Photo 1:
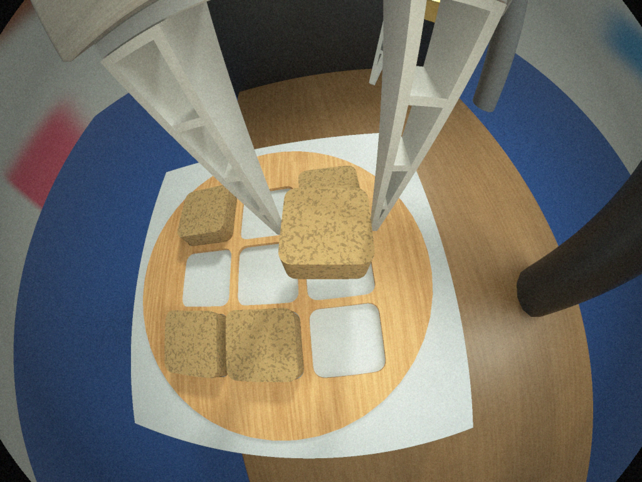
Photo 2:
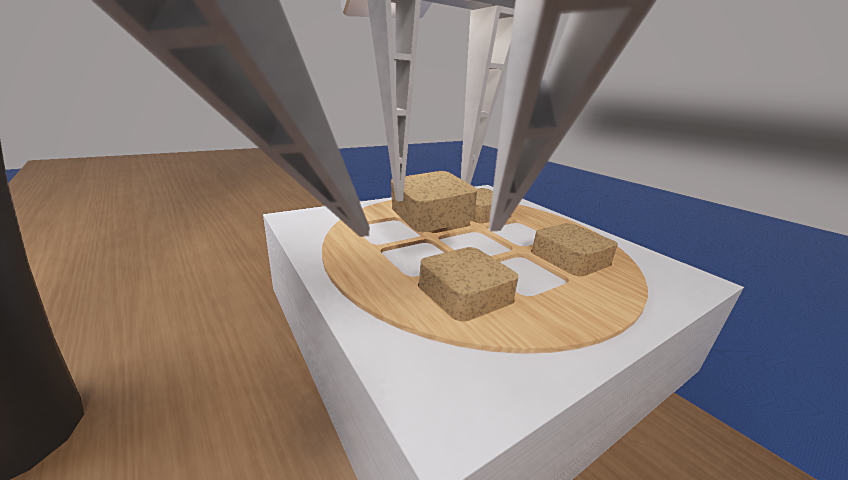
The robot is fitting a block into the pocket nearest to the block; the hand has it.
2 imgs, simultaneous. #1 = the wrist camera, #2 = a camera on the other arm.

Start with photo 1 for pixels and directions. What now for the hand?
Tilt the block's top 5° to the left and 2° toward the viewer, pivoting on its leading end. Twist it 5° anticlockwise, as seen from its top. Move the block 6 mm to the right and 3 mm toward the viewer. Then push it straight in.
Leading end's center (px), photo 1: x=326, y=241
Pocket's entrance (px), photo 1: x=338, y=264
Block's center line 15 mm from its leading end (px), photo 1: x=326, y=229
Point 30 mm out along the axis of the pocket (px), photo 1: x=336, y=249
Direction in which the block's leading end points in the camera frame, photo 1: [0.01, 0.49, 0.87]
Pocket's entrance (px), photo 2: x=420, y=255
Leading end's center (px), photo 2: x=432, y=212
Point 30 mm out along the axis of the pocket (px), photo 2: x=422, y=221
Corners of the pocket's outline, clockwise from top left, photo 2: x=377, y=248, x=429, y=237, x=465, y=263, x=408, y=278
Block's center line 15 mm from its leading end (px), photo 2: x=432, y=194
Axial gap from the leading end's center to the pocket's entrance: 38 mm
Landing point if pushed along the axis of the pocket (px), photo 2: x=428, y=256
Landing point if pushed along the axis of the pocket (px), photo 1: x=330, y=261

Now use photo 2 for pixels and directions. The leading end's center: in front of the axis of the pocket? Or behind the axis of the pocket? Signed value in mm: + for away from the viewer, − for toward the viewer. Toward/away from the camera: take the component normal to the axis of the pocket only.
1
